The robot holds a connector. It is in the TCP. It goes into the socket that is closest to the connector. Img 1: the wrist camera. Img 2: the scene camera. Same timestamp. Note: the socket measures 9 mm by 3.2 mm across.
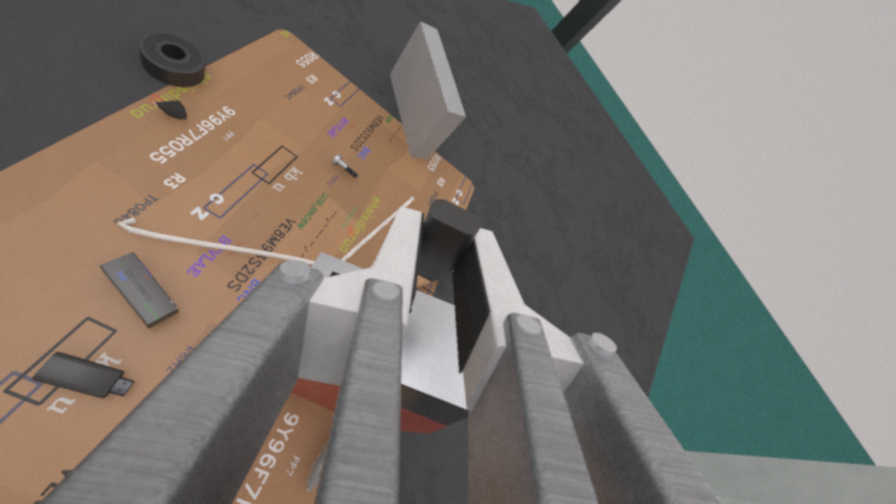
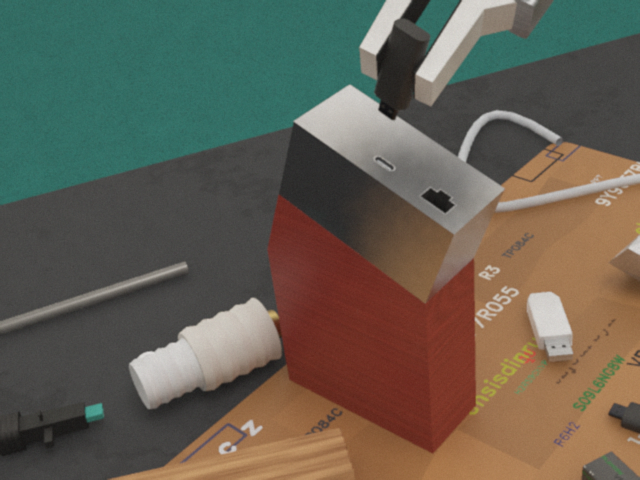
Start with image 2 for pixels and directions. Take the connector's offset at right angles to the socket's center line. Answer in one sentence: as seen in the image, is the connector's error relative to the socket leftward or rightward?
Its error is leftward.
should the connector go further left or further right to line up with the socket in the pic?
further right
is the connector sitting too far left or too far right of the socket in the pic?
too far left
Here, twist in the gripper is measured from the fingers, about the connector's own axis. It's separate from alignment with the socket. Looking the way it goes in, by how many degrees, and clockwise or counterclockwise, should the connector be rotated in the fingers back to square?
It should be rotated 13° counterclockwise back to square.
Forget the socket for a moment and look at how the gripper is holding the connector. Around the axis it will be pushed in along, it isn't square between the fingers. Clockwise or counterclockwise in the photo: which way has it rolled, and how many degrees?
clockwise, 13 degrees
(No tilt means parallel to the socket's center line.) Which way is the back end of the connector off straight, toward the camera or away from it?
Away from the camera, by 4°.
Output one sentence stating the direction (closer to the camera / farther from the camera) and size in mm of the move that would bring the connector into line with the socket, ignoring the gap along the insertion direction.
Move it 1 mm farther from the camera.
